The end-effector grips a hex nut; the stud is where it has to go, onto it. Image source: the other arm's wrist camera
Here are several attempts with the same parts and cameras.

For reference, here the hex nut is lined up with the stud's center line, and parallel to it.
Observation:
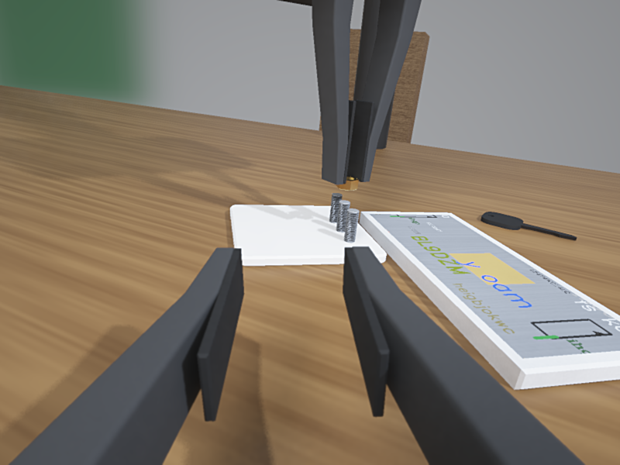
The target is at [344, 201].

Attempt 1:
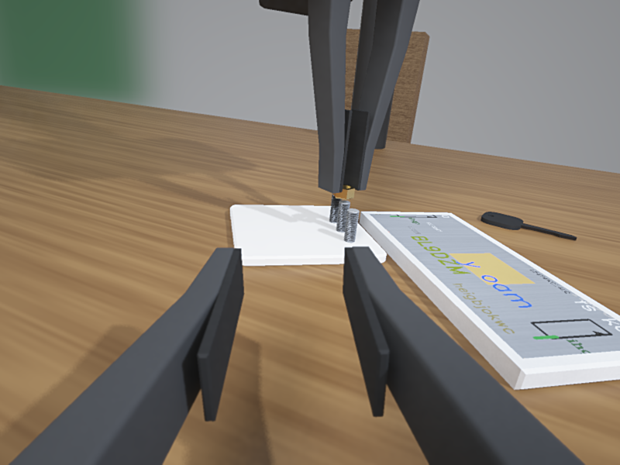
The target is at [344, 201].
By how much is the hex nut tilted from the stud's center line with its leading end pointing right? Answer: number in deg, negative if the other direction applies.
0
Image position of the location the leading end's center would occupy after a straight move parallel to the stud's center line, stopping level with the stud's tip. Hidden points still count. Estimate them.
[342, 202]
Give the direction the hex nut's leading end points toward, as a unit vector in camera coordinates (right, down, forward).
[-0.08, 0.92, 0.37]
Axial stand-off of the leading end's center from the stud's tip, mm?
3 mm

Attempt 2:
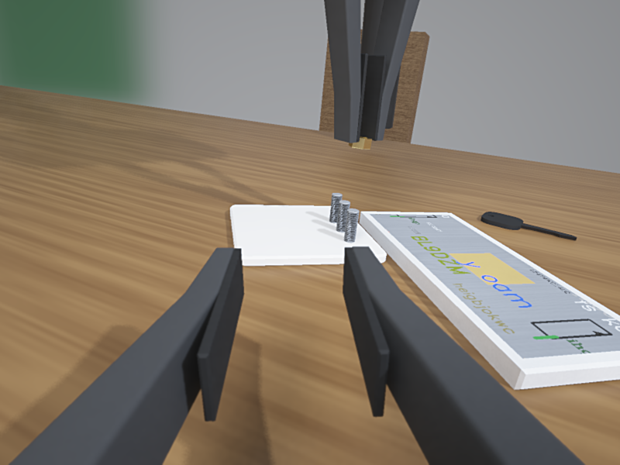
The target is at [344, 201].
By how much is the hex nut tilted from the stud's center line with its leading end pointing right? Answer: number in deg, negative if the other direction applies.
-3
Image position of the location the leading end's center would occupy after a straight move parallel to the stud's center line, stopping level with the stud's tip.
[352, 200]
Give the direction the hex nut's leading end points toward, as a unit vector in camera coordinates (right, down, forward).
[-0.14, 0.94, 0.32]
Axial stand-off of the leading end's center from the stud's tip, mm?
28 mm

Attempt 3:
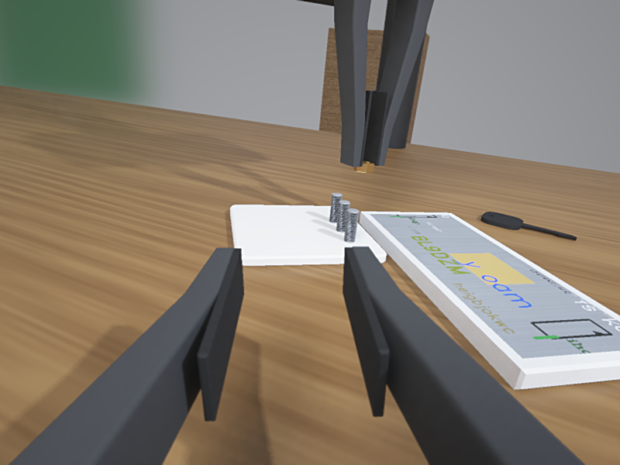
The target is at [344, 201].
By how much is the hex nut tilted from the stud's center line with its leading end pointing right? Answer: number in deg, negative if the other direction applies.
0
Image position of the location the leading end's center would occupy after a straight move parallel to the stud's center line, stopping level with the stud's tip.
[360, 192]
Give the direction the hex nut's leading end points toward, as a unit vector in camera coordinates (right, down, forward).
[-0.09, 0.95, 0.31]
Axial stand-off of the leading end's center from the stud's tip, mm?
12 mm

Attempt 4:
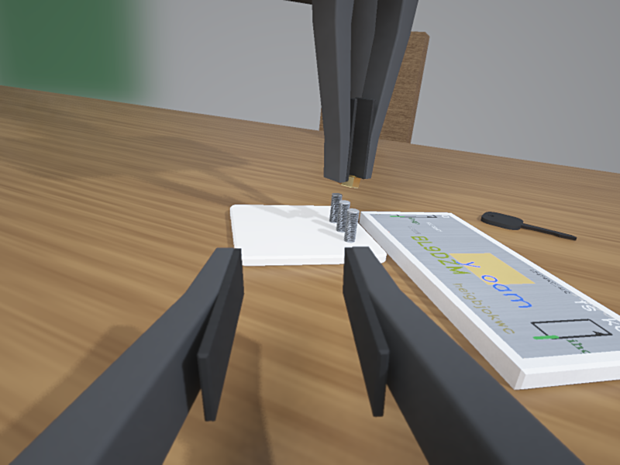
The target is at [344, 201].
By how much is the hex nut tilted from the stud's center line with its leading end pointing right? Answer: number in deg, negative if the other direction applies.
-6
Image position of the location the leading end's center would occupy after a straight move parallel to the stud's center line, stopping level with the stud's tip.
[345, 201]
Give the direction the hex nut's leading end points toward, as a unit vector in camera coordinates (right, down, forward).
[-0.21, 0.95, 0.25]
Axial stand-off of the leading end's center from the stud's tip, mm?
8 mm

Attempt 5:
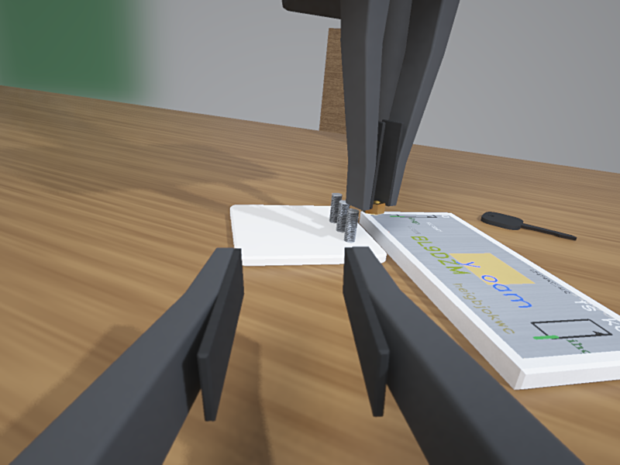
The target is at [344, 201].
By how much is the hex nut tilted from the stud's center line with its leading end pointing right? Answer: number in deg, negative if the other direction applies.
3
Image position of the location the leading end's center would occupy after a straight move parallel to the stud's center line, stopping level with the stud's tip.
[372, 213]
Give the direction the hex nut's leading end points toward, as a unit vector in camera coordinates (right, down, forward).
[-0.04, 0.96, 0.28]
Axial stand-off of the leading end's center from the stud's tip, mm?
1 mm

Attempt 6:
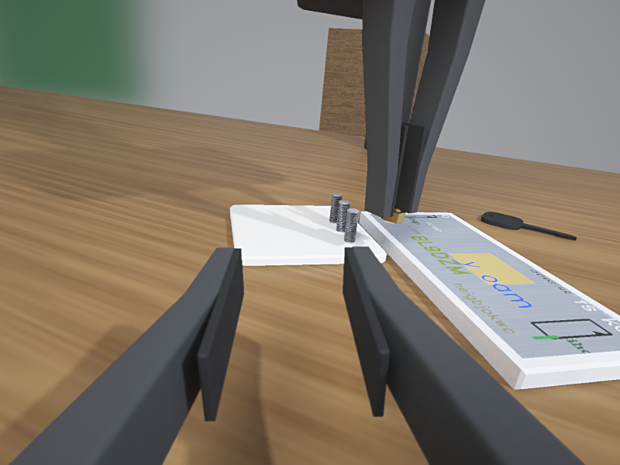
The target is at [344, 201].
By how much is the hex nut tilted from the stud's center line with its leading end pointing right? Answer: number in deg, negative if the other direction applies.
-5
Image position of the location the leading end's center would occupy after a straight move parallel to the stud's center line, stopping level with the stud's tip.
[390, 221]
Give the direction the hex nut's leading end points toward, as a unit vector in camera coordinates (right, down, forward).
[-0.19, 0.93, 0.33]
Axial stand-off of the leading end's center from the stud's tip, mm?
1 mm

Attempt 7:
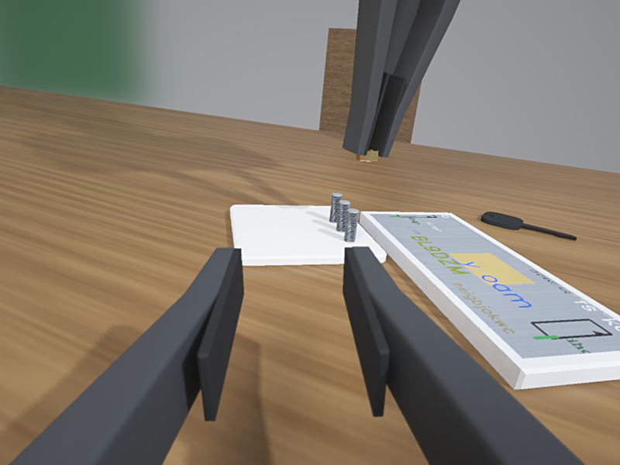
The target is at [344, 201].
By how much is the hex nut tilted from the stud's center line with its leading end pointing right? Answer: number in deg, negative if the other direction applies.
4
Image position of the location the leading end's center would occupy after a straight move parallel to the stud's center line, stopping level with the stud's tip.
[361, 199]
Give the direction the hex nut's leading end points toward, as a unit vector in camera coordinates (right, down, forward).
[-0.03, 0.96, 0.28]
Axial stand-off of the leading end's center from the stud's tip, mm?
21 mm
